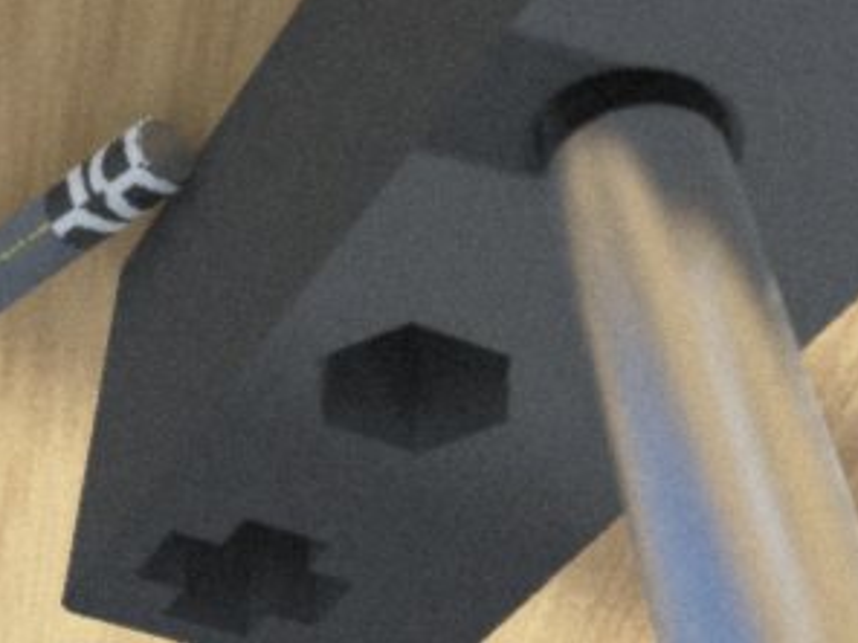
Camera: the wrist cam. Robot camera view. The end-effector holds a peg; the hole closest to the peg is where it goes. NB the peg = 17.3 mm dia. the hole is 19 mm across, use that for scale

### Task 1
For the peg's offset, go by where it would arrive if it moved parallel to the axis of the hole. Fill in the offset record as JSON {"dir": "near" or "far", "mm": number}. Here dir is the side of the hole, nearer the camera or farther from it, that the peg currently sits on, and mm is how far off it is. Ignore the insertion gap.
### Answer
{"dir": "near", "mm": 1.4}
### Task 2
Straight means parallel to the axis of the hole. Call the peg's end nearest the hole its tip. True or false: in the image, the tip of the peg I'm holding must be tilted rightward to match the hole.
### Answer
True
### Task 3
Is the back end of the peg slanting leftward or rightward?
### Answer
It slants rightward.
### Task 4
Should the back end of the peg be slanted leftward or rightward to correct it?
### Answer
It should be slanted leftward.
